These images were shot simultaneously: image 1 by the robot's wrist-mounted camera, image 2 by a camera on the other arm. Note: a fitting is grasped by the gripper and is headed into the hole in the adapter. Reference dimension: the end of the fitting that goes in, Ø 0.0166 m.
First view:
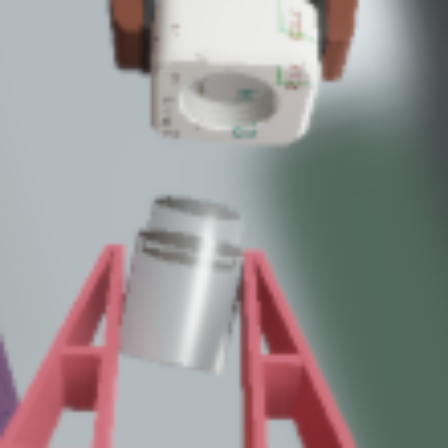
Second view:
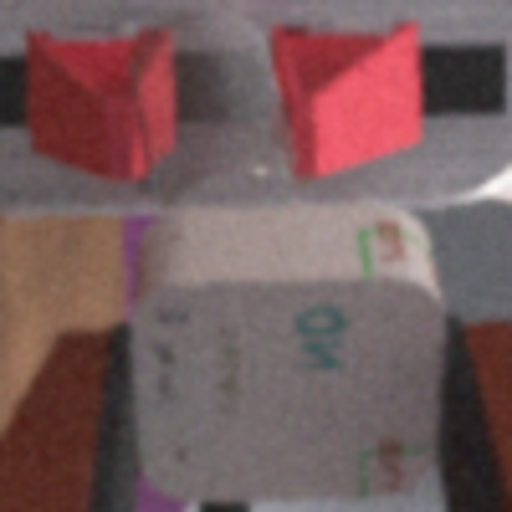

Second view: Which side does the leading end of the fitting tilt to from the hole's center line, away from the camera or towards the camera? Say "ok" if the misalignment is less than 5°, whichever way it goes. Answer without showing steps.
Away

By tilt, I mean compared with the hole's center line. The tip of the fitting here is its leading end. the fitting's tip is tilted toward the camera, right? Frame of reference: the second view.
no

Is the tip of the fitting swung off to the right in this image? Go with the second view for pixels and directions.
Yes.

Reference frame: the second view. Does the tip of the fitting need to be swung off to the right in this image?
No.

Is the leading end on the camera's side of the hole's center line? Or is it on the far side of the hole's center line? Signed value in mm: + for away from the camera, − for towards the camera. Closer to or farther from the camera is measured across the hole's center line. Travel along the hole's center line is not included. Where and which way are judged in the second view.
0
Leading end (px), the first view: (198, 208)
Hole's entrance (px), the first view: (229, 102)
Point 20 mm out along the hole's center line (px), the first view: (228, 191)
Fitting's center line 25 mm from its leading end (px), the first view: (171, 345)
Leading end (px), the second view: (231, 212)
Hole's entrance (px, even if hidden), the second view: (278, 317)
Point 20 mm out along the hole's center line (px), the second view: (273, 226)
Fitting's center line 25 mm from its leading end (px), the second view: (202, 78)
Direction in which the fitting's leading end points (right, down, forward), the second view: [0.17, 0.67, -0.72]
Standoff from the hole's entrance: 24 mm
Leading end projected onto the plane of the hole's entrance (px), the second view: (231, 318)
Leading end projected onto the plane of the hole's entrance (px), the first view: (201, 101)
